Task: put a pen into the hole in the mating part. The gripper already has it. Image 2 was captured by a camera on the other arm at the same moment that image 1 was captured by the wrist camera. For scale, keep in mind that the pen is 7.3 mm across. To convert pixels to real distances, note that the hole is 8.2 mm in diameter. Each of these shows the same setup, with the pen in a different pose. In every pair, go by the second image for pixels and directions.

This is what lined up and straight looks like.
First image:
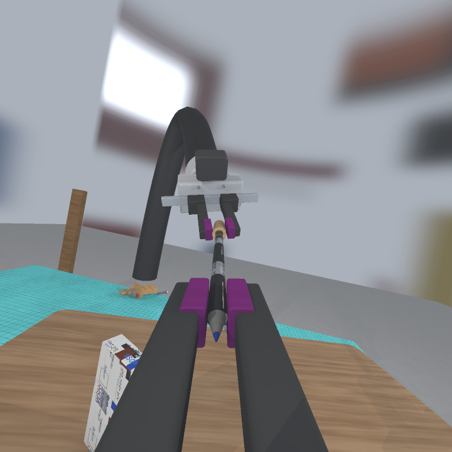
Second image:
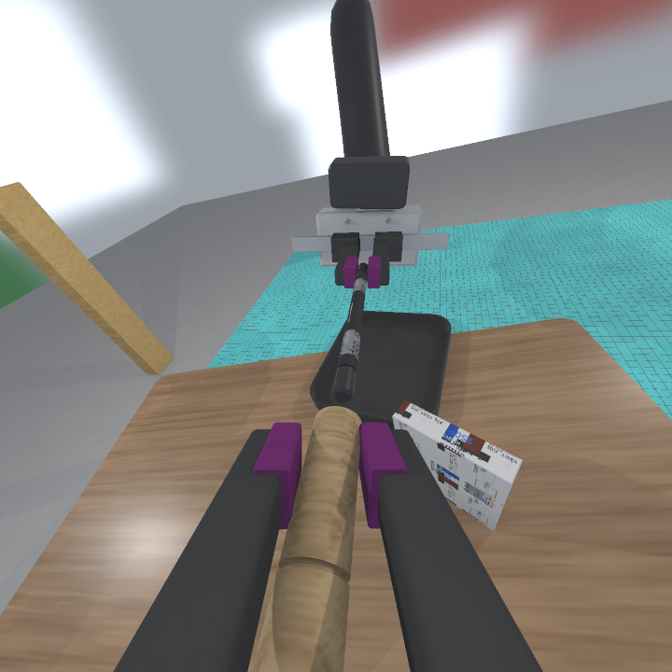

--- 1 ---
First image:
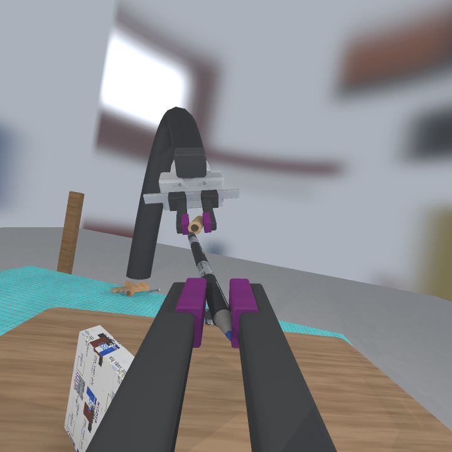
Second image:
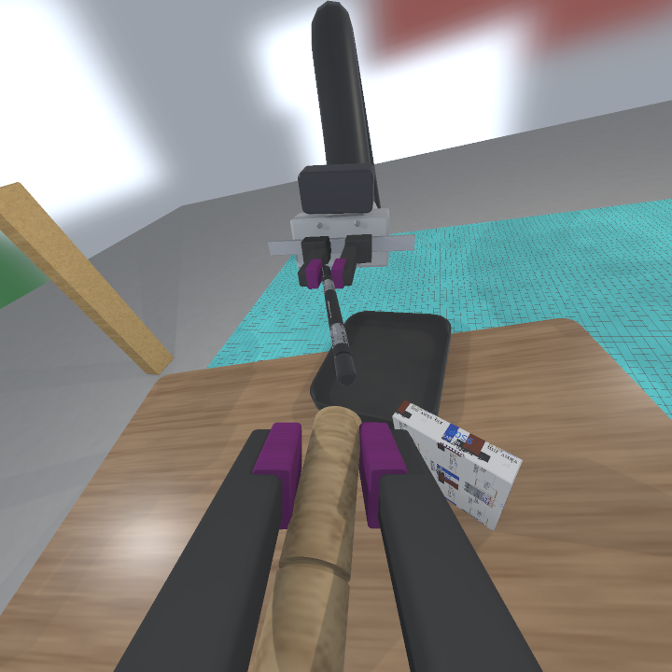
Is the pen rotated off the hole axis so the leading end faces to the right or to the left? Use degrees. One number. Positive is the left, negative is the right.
-13
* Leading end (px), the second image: (347, 380)
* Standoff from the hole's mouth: 0.0214 m

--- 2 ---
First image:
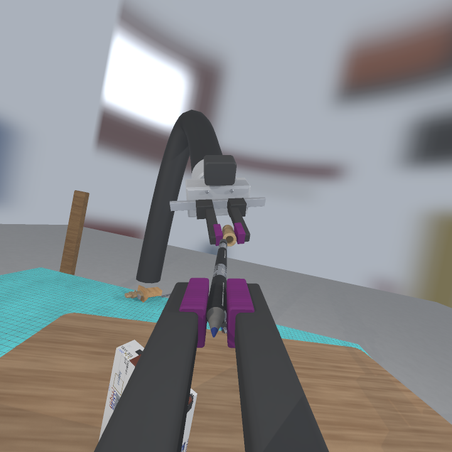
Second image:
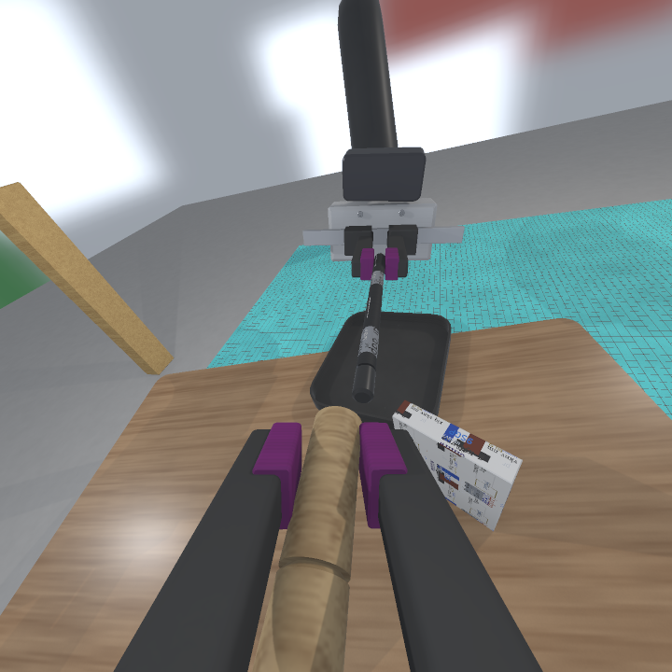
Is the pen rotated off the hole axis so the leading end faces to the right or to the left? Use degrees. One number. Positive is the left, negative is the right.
2
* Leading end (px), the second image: (362, 397)
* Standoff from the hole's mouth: 0.0102 m

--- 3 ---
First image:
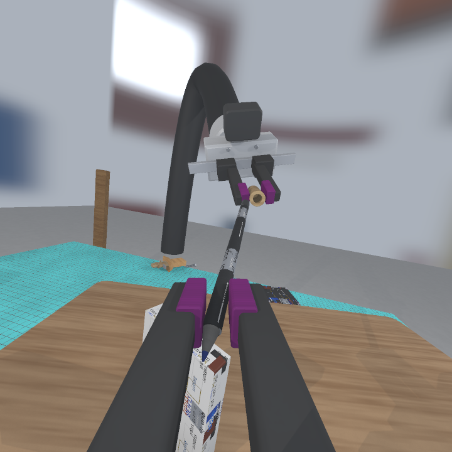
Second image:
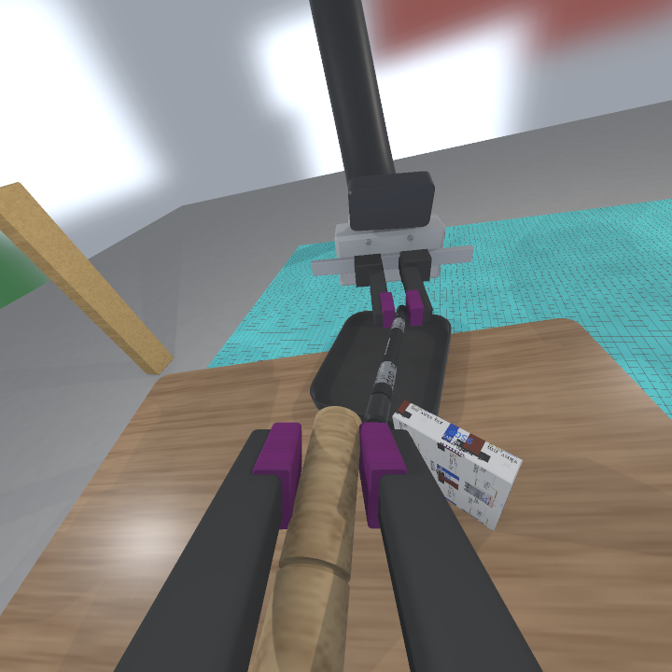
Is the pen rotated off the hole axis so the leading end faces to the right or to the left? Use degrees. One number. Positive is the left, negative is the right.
9
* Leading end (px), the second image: (374, 425)
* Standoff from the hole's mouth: 0.0023 m

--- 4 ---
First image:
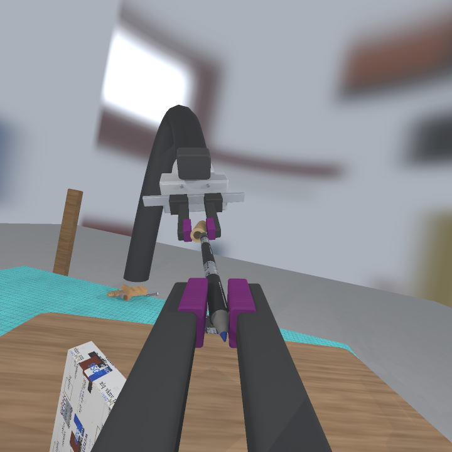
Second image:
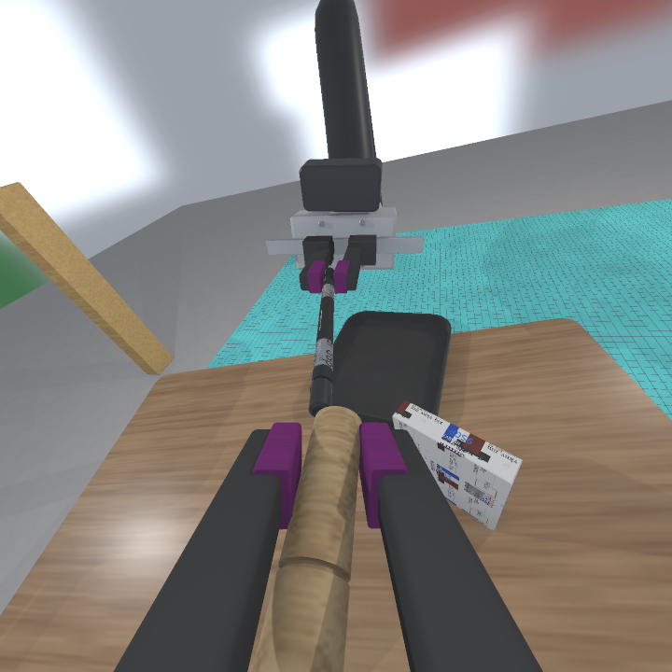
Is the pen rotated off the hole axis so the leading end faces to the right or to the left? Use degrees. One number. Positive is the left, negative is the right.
-7
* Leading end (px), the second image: (319, 412)
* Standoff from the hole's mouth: 0.0025 m

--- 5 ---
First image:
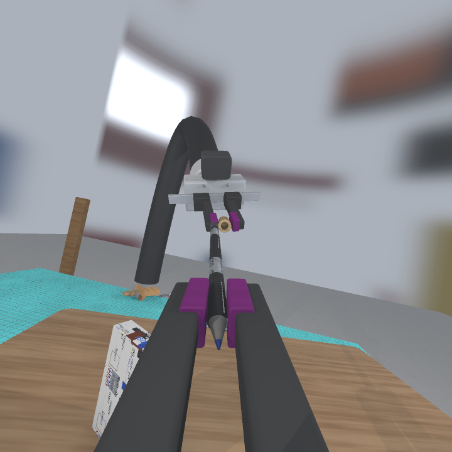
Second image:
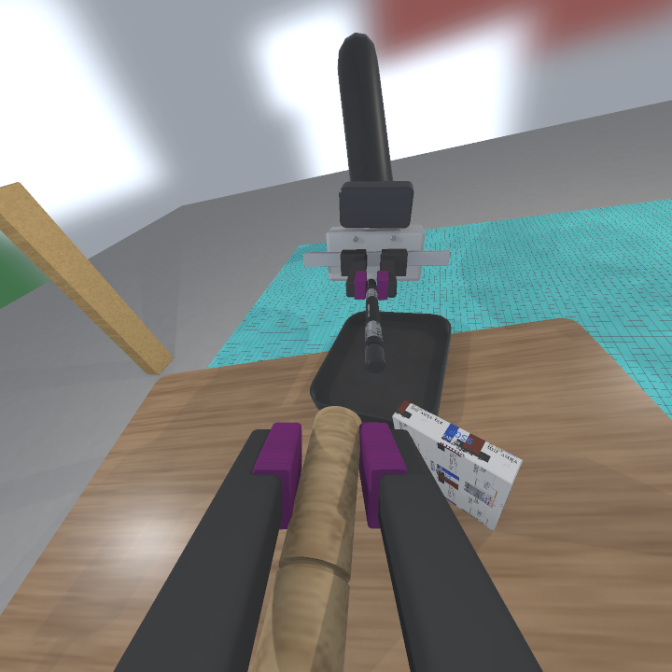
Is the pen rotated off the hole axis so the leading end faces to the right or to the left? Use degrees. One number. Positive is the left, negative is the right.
-2
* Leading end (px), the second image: (375, 367)
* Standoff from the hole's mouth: 0.0224 m
